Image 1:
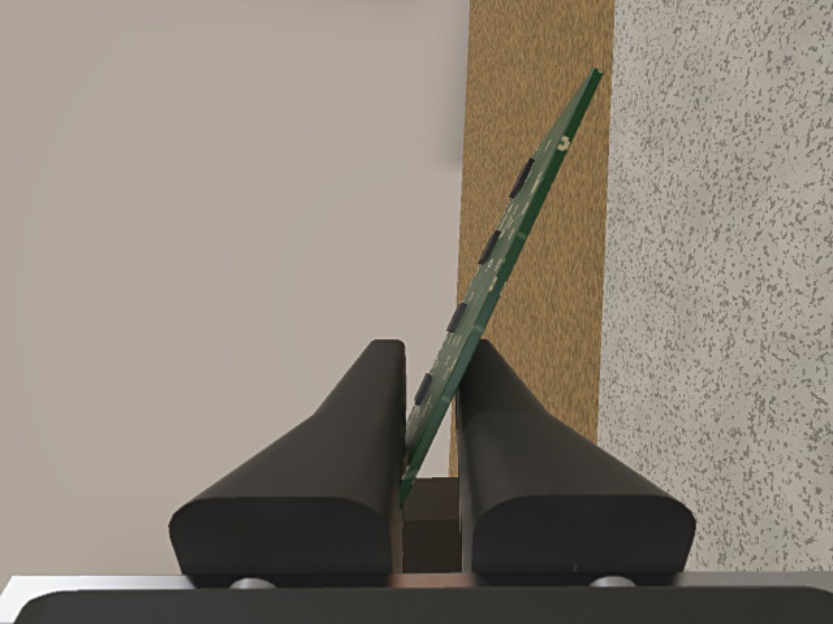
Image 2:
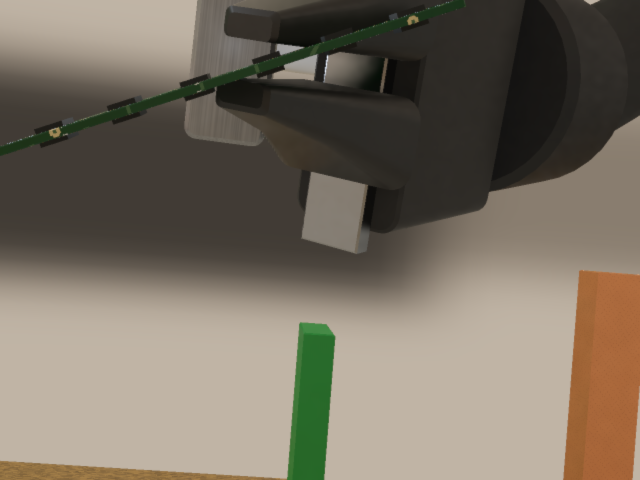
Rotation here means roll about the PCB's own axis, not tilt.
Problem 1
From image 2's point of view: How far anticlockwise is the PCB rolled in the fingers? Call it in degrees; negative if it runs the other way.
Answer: +26

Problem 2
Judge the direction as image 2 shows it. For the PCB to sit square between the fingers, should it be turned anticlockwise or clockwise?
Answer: Clockwise

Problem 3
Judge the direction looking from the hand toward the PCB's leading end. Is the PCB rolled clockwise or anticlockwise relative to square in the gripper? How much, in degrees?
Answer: Clockwise, 26°
